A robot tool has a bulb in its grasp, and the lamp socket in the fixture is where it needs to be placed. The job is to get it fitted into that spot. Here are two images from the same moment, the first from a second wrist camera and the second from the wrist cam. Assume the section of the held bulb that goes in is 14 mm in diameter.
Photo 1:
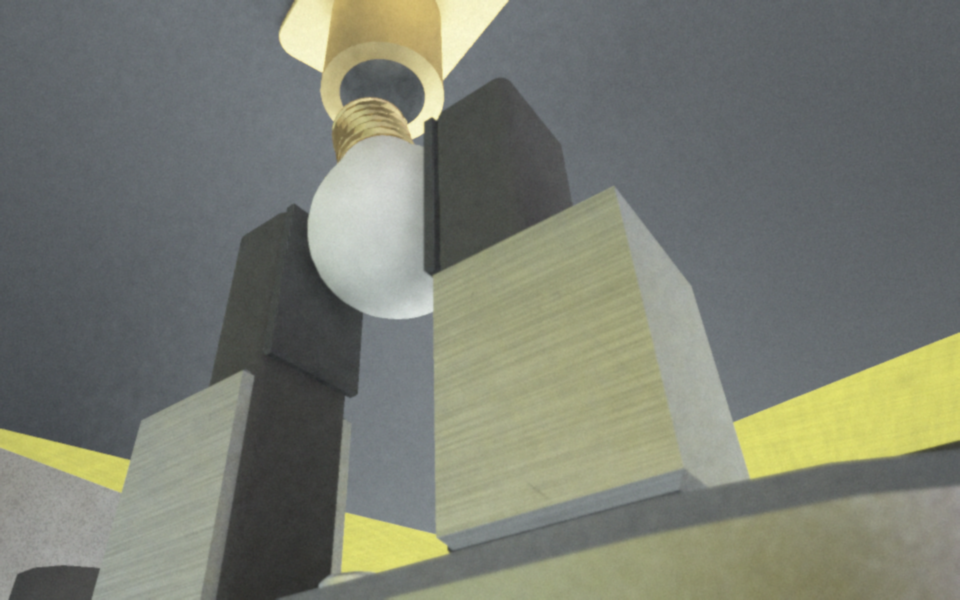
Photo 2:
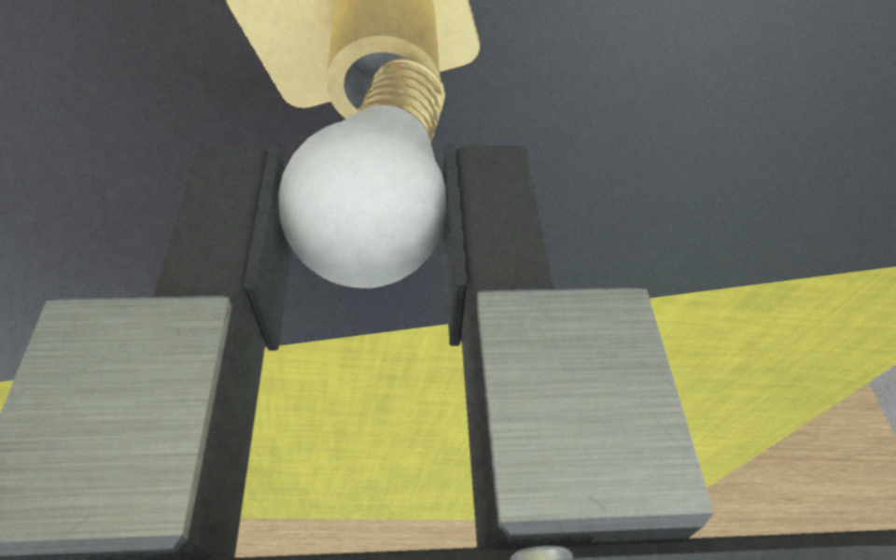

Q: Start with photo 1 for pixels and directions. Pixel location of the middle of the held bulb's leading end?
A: (369, 130)
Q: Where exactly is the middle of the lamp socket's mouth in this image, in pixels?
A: (382, 96)
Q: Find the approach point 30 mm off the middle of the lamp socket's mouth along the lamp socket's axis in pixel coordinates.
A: (375, 218)
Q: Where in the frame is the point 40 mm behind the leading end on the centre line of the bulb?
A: (409, 274)
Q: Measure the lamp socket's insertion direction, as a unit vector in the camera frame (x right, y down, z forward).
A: [-0.05, -0.79, 0.61]
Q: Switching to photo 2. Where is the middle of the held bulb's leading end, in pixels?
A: (409, 89)
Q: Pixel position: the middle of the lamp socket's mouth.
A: (383, 87)
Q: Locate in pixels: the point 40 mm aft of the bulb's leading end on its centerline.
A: (345, 252)
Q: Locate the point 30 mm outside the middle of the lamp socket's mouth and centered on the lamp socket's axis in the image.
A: (382, 200)
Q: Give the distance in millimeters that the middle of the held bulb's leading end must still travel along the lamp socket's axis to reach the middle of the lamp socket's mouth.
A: 4 mm
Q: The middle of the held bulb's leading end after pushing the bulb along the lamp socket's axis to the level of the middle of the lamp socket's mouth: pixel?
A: (409, 77)
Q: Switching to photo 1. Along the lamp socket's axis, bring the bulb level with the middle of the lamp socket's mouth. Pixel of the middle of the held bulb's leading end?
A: (370, 117)
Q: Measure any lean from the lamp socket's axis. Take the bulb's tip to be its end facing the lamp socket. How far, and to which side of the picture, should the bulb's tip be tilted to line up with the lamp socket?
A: 10.2° to the right
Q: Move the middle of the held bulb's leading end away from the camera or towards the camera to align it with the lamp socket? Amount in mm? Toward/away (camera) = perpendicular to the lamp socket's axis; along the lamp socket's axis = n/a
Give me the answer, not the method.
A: Towards, 5 mm
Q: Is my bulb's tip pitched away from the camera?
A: Yes.
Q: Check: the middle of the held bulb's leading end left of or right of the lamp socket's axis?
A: Left
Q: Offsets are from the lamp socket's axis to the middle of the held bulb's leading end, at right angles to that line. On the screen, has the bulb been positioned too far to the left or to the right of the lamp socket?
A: It has been positioned too far to the left.
